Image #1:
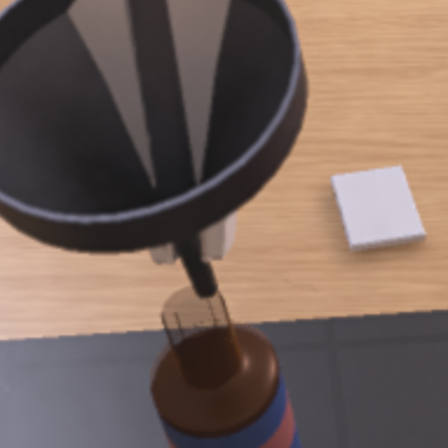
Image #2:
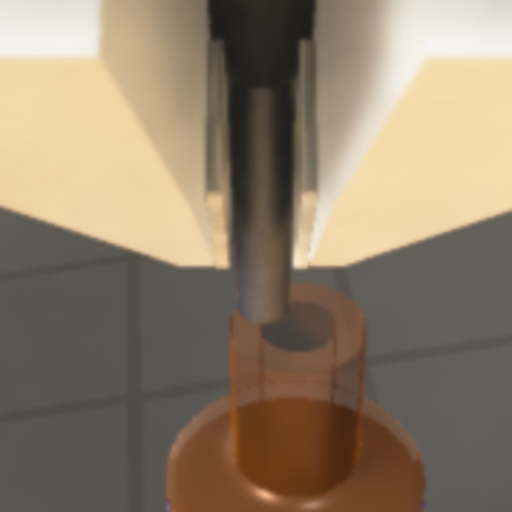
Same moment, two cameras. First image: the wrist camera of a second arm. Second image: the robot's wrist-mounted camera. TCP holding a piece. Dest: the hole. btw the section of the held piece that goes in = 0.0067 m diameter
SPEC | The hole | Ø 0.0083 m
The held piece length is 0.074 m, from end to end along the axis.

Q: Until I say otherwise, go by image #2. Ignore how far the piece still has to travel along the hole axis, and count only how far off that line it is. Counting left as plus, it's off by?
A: 3.7 mm
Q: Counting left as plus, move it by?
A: -3.7 mm
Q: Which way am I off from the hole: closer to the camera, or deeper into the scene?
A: Closer to the camera.
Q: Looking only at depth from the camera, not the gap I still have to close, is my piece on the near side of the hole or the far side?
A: It's on the near side.
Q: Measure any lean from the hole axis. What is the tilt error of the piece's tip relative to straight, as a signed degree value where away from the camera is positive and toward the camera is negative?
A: -8°
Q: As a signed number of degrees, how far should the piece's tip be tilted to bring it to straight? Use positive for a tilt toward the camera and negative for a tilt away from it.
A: -8°
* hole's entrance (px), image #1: (193, 310)
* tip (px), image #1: (206, 288)
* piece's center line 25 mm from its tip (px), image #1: (182, 224)
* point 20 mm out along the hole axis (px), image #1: (174, 251)
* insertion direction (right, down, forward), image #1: [0.19, 0.77, 0.61]
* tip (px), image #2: (263, 308)
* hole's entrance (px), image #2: (298, 326)
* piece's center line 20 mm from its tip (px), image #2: (261, 131)
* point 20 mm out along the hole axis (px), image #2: (301, 171)
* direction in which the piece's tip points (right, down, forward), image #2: [0.01, 0.87, 0.49]
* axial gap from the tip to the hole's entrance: 4.5 mm
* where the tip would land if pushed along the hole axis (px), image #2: (263, 340)
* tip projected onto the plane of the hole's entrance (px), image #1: (210, 301)
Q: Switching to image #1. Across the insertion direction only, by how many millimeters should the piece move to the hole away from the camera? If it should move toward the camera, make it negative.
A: -1.0 mm
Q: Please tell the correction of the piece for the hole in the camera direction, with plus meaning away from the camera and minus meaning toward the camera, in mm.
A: -1.0 mm
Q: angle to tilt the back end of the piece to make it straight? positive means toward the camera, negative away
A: -7°
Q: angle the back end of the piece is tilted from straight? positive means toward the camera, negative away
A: +7°
